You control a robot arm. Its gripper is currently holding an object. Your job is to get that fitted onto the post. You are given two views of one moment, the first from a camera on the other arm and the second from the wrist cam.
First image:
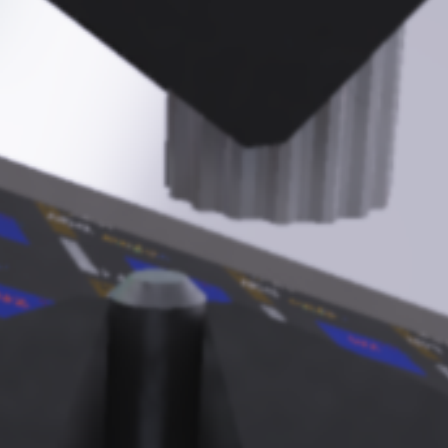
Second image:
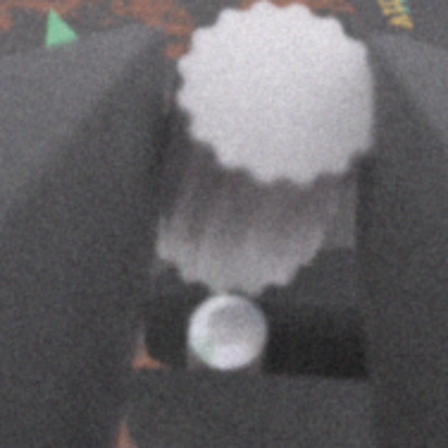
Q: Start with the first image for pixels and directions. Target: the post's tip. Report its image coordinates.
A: (158, 276)

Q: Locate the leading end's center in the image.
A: (277, 190)

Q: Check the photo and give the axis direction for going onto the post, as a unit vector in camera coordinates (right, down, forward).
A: [-0.07, 0.97, 0.22]

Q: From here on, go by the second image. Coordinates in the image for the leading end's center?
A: (236, 210)

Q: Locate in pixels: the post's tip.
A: (228, 324)

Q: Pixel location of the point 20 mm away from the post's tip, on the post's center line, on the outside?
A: (240, 223)

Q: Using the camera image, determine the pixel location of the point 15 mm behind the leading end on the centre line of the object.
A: (266, 130)

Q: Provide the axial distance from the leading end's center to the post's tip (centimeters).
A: 0.64

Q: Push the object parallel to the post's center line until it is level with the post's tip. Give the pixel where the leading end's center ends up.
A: (233, 241)

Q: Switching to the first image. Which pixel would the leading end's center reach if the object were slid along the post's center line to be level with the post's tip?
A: (271, 278)

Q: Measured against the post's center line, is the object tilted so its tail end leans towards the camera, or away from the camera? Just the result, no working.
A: towards

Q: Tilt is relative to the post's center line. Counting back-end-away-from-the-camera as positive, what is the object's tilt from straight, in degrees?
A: -7 degrees

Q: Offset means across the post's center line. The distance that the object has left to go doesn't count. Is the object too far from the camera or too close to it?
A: Too far from the camera, by 1.3 mm.

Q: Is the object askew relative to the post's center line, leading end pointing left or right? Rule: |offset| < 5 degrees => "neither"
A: neither

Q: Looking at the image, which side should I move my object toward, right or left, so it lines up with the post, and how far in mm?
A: Left, 8.0 mm

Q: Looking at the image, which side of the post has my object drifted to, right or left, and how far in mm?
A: Right, 8.0 mm

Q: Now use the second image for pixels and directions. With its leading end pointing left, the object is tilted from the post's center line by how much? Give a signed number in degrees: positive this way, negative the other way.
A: 7
